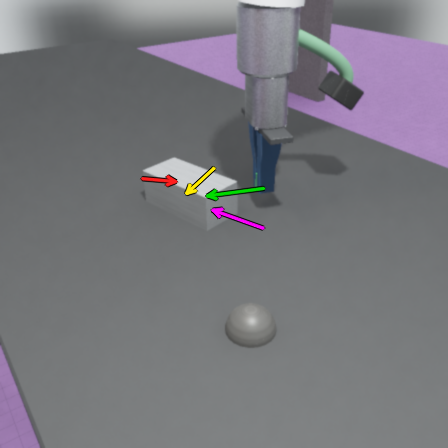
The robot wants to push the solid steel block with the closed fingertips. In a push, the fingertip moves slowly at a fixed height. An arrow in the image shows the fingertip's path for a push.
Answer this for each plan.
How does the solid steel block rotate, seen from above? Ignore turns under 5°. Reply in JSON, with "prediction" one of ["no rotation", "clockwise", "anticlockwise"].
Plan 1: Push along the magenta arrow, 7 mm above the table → {"prediction": "no rotation"}
